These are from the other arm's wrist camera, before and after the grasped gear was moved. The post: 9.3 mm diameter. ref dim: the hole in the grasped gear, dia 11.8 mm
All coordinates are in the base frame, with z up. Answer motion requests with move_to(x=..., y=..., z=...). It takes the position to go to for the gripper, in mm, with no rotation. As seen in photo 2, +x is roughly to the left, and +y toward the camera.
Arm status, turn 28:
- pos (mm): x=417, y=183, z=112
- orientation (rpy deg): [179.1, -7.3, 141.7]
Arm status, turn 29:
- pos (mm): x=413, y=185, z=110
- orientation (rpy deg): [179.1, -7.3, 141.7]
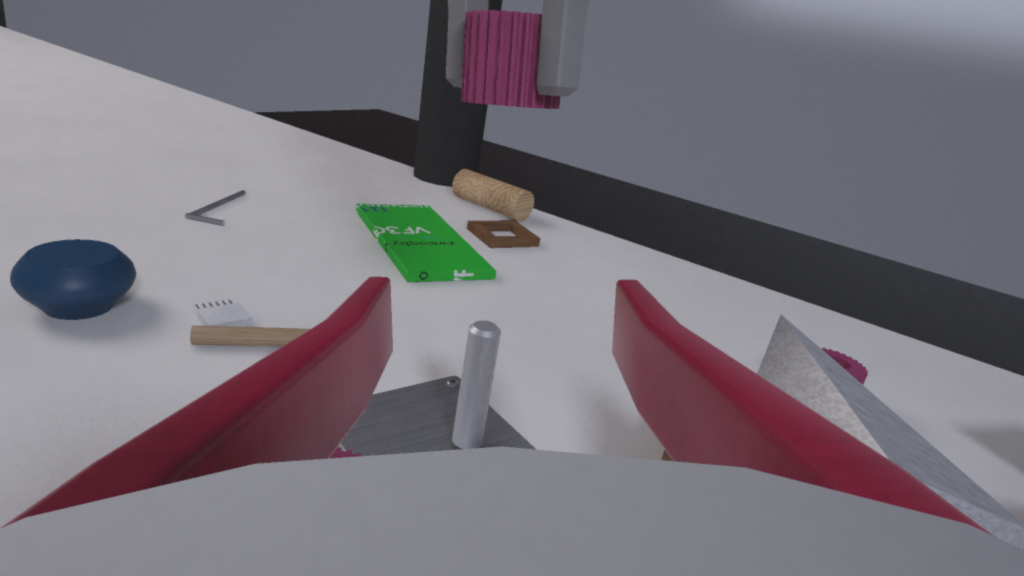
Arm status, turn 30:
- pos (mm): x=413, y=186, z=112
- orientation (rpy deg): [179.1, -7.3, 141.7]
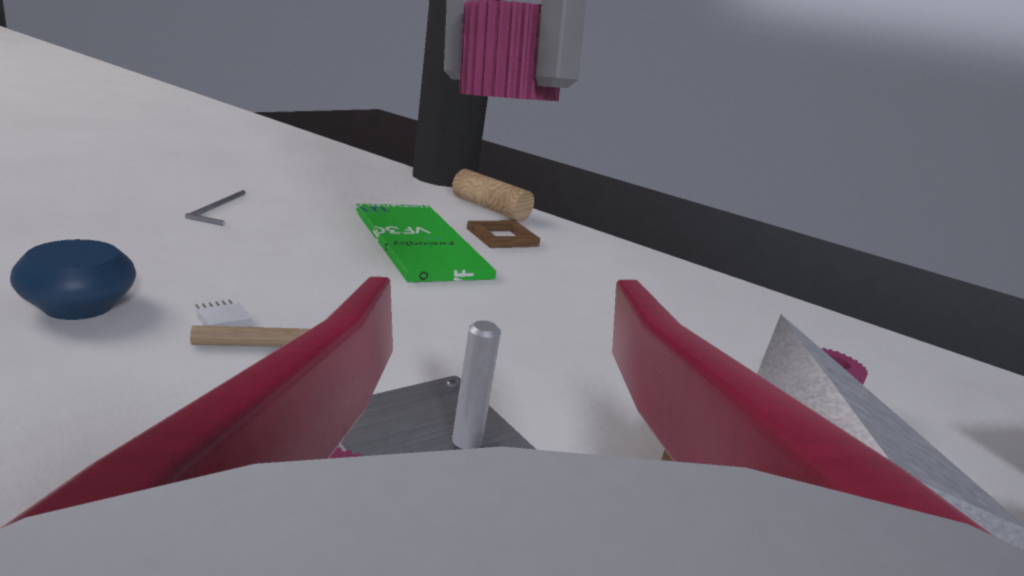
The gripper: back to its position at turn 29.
move_to(x=413, y=185, z=110)

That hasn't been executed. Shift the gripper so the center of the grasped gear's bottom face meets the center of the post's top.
move_to(x=410, y=186, z=49)

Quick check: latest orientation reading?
[179.1, -7.3, 141.7]
